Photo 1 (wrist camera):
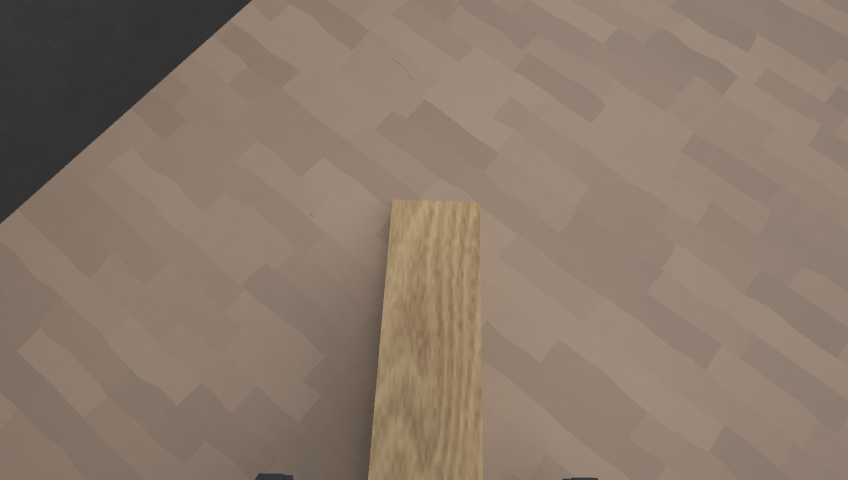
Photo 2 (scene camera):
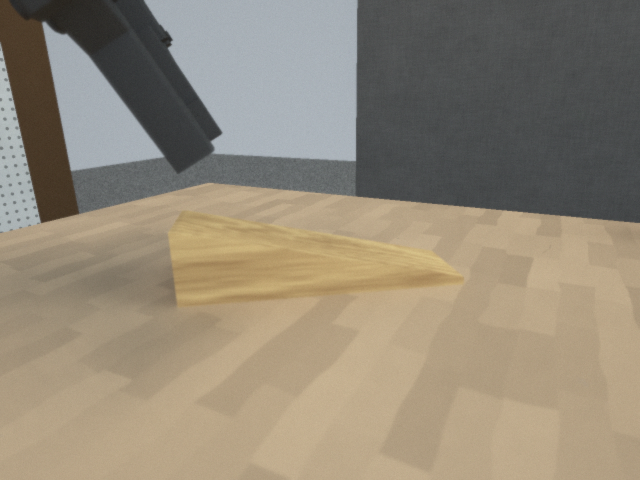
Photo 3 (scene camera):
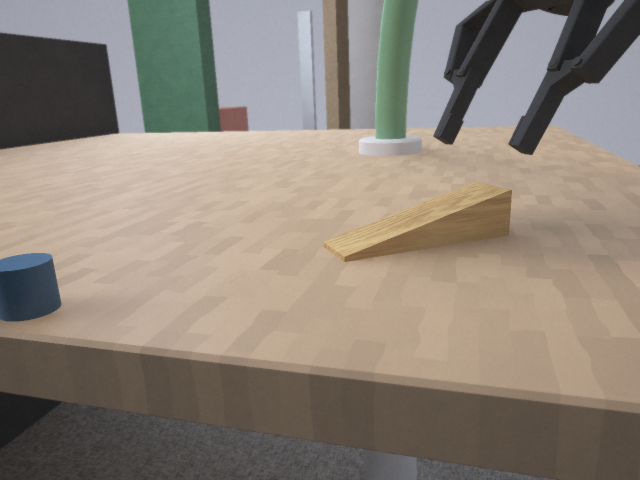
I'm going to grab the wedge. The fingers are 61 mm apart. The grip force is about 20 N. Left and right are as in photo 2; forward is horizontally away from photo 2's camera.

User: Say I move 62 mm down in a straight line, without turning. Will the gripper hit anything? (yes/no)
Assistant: yes
